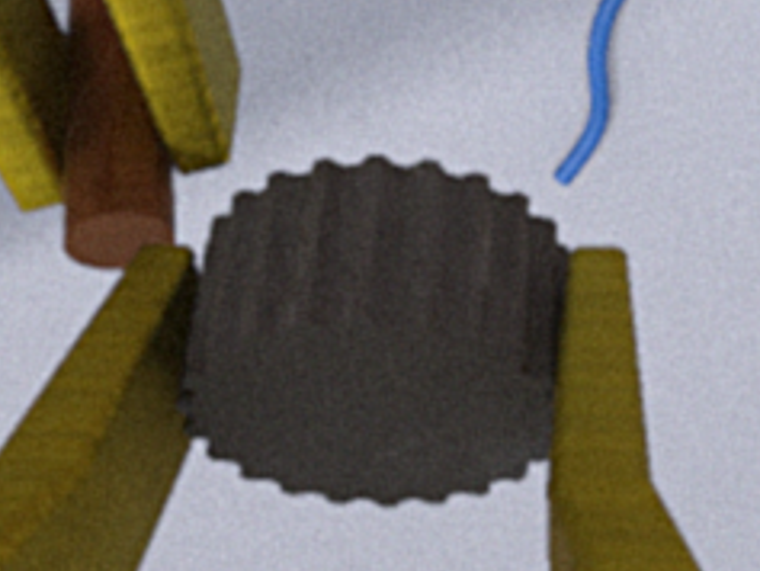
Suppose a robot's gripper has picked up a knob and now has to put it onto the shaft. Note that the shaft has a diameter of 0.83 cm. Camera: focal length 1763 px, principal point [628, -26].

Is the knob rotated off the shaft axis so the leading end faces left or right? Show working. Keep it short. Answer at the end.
Leading end at [389, 262]
10 mm back along its center line: [378, 381]
If it were straight, that would be at [402, 383]
The difference has a component of 24.2 px left
At about 14.06 px/mm, that's 24.2 / 14.06 = 1.7 mm
Its tail end leans asin(1.7 / 10) = 10° that way, so its leading end points right
Final answer: Right

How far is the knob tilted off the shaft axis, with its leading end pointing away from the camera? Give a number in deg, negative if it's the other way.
3

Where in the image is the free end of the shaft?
[119, 243]

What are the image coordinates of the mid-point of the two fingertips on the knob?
[386, 329]

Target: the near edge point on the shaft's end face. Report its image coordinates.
[114, 214]

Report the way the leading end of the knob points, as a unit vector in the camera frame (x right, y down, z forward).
[-0.01, -0.74, 0.67]

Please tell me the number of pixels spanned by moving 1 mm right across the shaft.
13.9

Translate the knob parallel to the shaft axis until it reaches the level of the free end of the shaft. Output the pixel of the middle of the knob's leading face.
[384, 216]

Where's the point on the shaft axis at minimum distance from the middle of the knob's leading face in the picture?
[120, 291]
